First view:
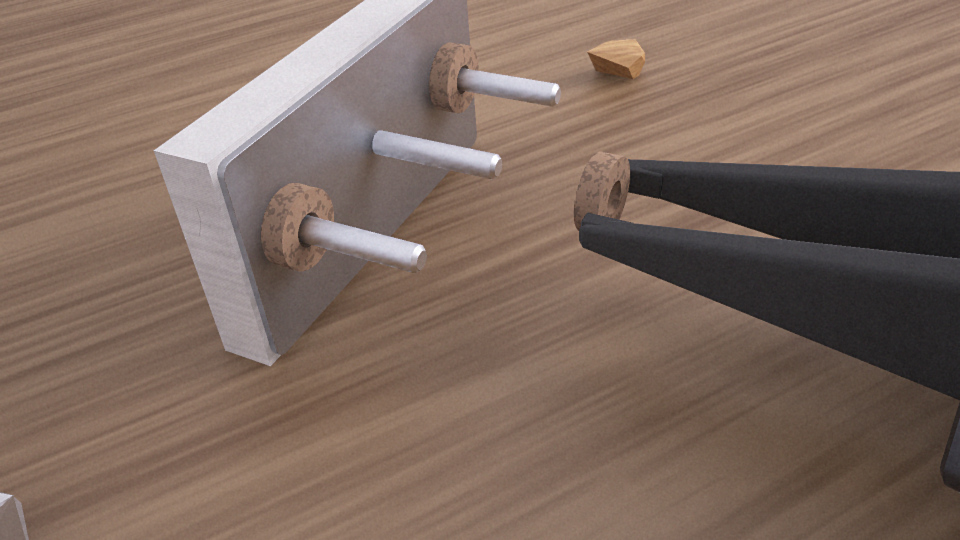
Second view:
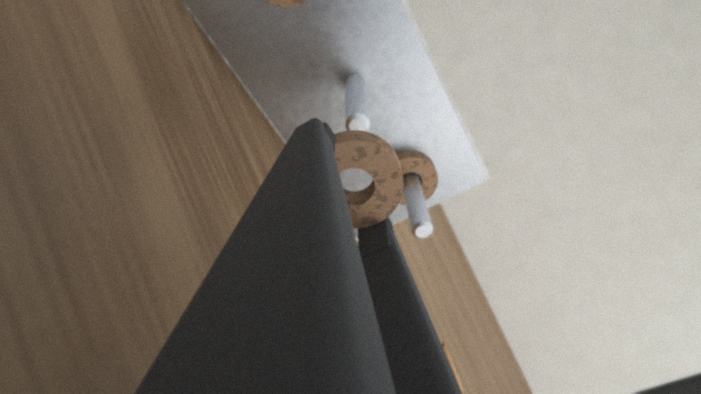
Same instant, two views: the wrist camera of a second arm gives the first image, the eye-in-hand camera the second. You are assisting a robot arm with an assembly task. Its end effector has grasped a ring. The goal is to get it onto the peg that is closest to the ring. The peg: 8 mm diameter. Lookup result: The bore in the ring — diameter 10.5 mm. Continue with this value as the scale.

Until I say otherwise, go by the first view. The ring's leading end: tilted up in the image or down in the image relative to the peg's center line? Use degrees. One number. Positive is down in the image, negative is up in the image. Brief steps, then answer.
Leading end at [590, 191]
10 mm back along its center line: [621, 199]
If it were straight, that would be at [622, 198]
The difference has a component of 1.1 px down in the image
At about 3.41 px/mm, that's 1.1 / 3.41 = 0.3 mm
Its rear end leans asin(0.3 / 10) = 2° that way, so its leading end points up in the image
Final answer: -2
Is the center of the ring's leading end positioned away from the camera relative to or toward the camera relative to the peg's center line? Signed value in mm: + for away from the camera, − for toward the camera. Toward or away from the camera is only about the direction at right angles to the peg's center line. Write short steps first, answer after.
The first view: leading end at [590, 191], peg at [498, 167]
The second view: leading end at [354, 173], peg at [357, 126]
Let g be the gap along the axis, d the offset away from the first view's camera, and s the offset downward in the first view
s ≈ 1.3 mm
In the first view it looks 28.5 mm out along the axis: 0.92 g + 0.38 d = 28.5
In the second view it looks 12.5 mm out along the axis: 0.38 g + 0.91 d - 0.14 s = 12.5
Solving: g = 30.5 mm, d = 1.2 mm
Final answer: 1.2
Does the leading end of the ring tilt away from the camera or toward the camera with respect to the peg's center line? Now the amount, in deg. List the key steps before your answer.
If it were straight, the ring would be seen about 74° from end-on
It's seen about 71° from end-on
Its rear end leans 74 - 71 = 3° toward the camera, so its leading end points away from the camera
Final answer: 3° away
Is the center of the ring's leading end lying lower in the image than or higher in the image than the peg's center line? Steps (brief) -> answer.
Leading end at [590, 191], peg at [498, 167]
Gap along the axis ≈ 30.4 mm
Pushed straight on, it lands at [498, 172]
Its miss has a component of 4.3 px down in the image
Scale that way ≈ 3.22 px/mm
Offset = 4.3 / 3.22 = 1.3 mm
Final answer: Lower
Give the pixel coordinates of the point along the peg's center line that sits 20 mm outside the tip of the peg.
[558, 180]
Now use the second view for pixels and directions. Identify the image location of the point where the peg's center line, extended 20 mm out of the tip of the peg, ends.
[358, 153]
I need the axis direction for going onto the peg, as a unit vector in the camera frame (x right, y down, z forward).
[0.00, -0.53, 0.85]
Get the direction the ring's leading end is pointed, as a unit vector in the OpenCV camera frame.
[0.03, -0.48, 0.87]
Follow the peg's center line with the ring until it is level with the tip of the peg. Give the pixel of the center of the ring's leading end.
[353, 128]
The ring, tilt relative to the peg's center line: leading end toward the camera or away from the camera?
Away
